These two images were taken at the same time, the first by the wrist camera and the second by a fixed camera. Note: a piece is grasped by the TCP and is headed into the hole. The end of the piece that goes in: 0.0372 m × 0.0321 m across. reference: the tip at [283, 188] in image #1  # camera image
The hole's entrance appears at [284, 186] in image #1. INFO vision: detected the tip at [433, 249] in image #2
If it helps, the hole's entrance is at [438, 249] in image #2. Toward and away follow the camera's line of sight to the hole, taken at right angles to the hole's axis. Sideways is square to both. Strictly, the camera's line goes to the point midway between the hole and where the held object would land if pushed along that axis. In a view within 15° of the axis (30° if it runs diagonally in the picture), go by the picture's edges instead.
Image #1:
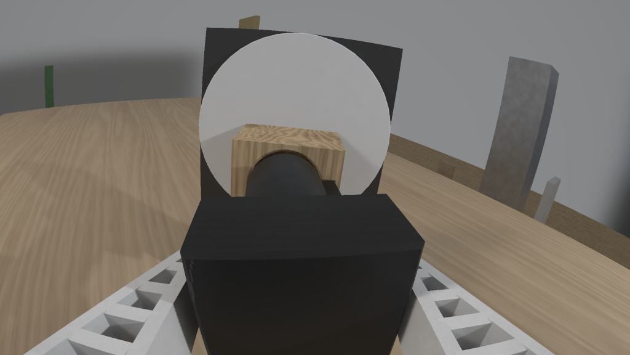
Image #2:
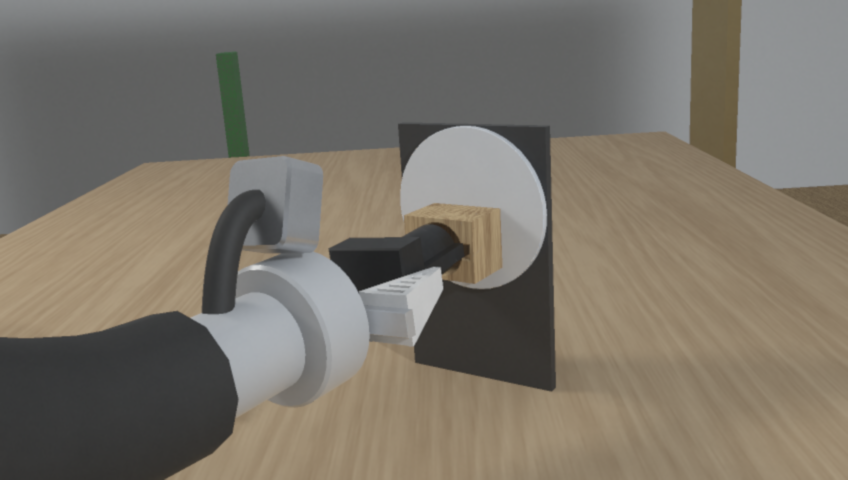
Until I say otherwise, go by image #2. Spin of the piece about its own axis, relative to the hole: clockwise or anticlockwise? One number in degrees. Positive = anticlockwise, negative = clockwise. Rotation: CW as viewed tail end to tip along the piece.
4
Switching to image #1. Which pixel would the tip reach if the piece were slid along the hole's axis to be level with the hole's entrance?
[284, 183]
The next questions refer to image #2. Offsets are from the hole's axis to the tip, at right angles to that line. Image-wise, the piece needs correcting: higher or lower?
Lower
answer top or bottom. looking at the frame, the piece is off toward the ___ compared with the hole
top
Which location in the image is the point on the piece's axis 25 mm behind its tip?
[414, 261]
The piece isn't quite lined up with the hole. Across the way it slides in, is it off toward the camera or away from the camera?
toward
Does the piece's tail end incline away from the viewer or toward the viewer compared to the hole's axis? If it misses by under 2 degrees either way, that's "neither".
toward
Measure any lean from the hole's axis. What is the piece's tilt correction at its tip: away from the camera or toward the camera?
The tip needs 6° toward the camera.
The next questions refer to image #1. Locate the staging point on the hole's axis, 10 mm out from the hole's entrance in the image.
[283, 196]
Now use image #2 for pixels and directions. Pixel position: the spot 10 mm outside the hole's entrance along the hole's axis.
[429, 253]
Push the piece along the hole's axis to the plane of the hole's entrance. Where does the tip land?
[438, 246]
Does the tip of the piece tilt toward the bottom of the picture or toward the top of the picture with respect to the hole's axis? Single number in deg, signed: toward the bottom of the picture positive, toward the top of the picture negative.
-3
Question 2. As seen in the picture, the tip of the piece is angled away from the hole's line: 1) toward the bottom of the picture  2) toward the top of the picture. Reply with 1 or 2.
2
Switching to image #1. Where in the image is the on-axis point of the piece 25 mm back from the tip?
[287, 217]
